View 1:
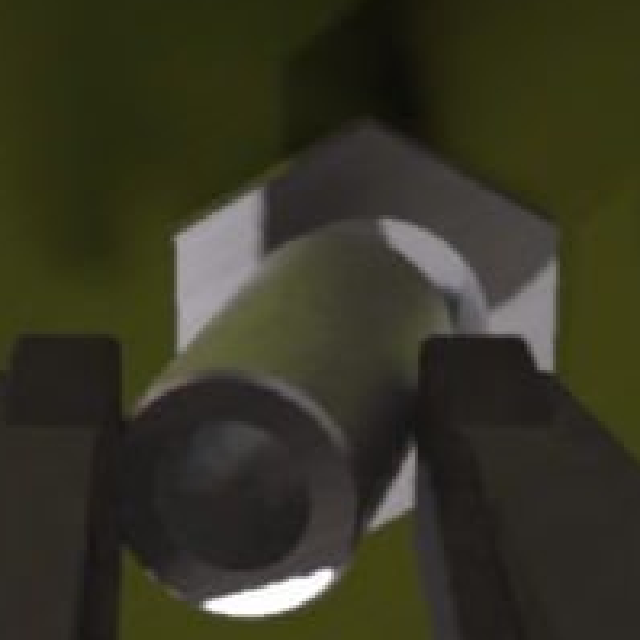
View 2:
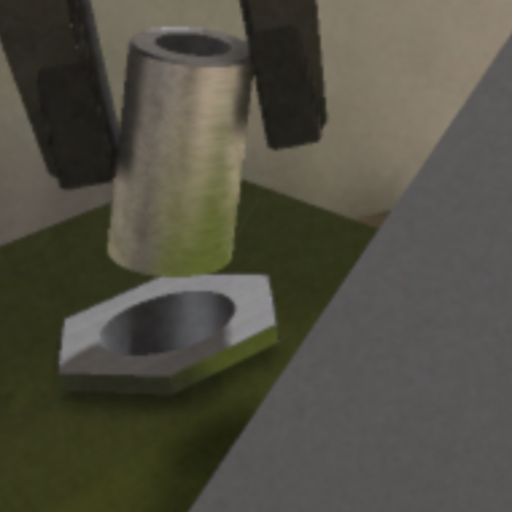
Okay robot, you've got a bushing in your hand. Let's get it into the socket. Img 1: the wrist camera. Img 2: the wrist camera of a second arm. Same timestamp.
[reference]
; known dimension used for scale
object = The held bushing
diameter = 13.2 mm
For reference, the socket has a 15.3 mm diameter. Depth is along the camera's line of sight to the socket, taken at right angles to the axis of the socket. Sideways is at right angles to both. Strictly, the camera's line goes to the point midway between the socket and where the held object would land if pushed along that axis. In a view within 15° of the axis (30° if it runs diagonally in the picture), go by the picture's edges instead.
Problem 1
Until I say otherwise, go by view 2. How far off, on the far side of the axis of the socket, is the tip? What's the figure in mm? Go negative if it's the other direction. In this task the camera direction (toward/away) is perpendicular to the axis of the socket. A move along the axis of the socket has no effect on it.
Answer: -3
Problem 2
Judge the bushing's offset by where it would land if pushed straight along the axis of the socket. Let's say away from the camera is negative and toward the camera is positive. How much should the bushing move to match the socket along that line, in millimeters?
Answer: -3 mm
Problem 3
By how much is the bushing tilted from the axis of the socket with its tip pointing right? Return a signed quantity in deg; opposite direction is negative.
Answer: -16.3
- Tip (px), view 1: [342, 342]
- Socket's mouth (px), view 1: [366, 335]
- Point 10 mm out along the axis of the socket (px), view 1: [378, 394]
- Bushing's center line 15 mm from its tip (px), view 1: [278, 432]
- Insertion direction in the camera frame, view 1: [0.00, -0.37, 0.93]
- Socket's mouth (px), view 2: [168, 321]
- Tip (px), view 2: [170, 251]
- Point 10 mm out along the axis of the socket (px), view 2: [150, 242]
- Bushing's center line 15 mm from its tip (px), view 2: [184, 124]
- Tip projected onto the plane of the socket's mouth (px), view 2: [187, 329]
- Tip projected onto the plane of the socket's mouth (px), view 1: [332, 287]
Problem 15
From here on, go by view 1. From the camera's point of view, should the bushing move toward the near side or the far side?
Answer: Toward the far side.
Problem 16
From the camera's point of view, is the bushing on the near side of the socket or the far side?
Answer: The near side.
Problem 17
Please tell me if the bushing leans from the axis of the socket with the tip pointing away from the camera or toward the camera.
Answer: Away
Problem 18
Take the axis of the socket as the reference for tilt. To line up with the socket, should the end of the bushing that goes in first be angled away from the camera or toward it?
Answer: toward
